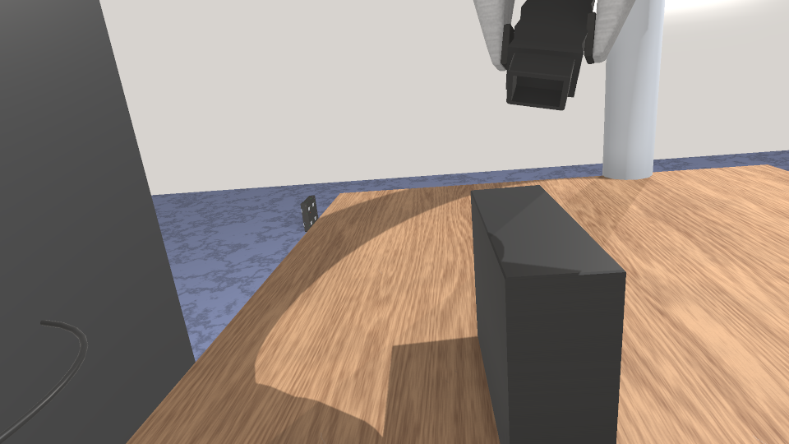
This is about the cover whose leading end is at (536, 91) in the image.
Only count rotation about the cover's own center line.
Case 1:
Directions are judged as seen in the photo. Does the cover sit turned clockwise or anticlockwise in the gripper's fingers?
Clockwise
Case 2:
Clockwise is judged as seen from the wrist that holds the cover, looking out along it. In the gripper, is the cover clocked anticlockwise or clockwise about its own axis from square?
Anticlockwise
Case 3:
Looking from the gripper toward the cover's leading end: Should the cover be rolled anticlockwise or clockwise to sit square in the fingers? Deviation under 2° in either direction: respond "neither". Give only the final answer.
Clockwise
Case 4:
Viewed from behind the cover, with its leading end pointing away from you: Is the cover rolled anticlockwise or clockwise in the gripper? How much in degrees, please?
Anticlockwise, 14°
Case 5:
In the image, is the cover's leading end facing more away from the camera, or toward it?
Toward
